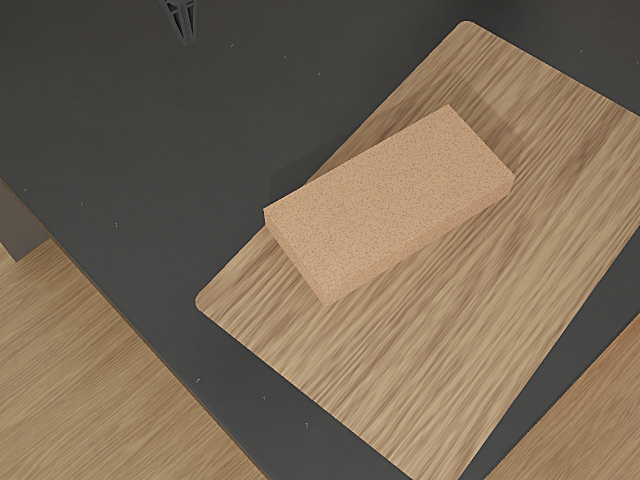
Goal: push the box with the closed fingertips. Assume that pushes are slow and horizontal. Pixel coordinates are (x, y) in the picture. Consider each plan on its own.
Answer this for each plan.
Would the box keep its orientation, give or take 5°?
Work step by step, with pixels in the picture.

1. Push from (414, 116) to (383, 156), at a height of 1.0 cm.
Center of mass: (389, 201)
Looking along the push, its line passes 2.5 cm right of the center of mass.
The fingertip meets that side 68° from head-on, so it slides along it, and the force ends up near the center of mass.
Answer: Yes

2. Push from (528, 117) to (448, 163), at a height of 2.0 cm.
Center of mass: (389, 201)
Looking along the push, its line passes 0.1 cm left of the center of mass.
That leaves almost no lever to turn it.
Answer: Yes
